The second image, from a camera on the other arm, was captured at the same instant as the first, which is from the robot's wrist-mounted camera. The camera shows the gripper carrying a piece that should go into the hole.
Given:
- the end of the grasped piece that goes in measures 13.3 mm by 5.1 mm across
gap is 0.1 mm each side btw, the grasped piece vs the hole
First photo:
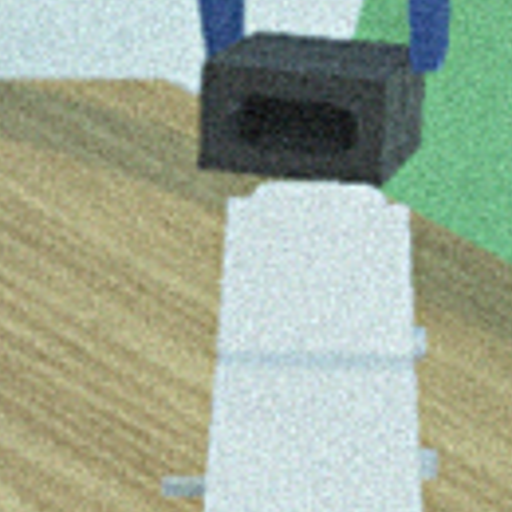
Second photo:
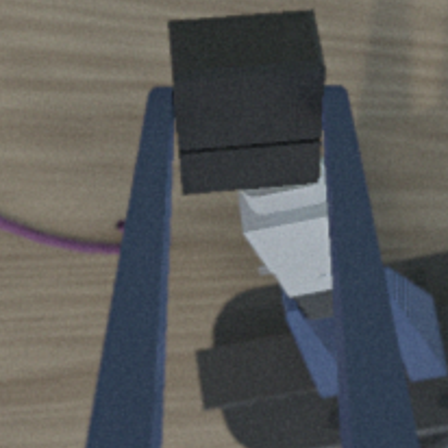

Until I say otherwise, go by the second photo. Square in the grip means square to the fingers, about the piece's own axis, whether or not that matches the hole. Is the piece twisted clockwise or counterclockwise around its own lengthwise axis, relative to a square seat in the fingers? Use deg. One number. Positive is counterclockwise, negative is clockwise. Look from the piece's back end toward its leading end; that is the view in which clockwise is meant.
0

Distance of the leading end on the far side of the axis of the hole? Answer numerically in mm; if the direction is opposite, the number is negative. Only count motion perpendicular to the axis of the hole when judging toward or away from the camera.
5.6

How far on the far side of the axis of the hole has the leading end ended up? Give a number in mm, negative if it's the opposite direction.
5.6

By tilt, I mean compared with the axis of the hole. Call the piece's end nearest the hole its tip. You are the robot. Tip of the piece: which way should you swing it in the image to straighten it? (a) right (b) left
a

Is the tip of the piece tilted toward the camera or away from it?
toward

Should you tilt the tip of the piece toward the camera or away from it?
away
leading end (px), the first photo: (318, 206)
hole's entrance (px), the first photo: (290, 126)
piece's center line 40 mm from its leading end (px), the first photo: (314, 451)
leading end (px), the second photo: (281, 176)
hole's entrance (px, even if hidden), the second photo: (246, 159)
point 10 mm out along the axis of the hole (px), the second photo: (247, 201)
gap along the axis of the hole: 11.4 mm
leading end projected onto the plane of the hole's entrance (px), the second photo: (282, 128)
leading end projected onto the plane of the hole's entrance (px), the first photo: (343, 181)

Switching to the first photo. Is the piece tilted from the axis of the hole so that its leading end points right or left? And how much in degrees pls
left, 11°

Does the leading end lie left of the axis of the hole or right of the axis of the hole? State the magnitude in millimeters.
right, 5.3 mm

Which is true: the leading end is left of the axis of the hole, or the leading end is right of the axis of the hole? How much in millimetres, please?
right, 5.3 mm
